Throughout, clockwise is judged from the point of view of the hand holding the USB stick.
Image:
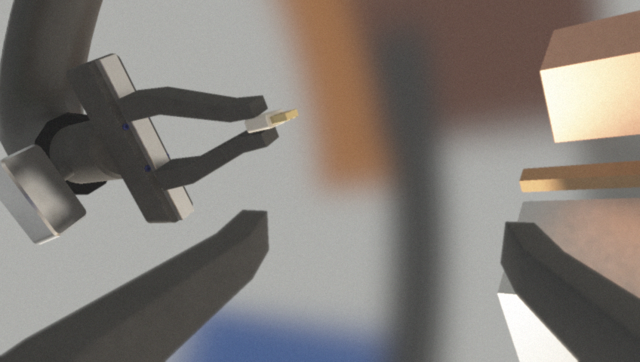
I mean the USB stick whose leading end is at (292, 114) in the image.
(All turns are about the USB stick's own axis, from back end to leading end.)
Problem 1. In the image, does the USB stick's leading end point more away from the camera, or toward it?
toward

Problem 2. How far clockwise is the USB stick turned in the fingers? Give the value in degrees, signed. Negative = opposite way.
-9
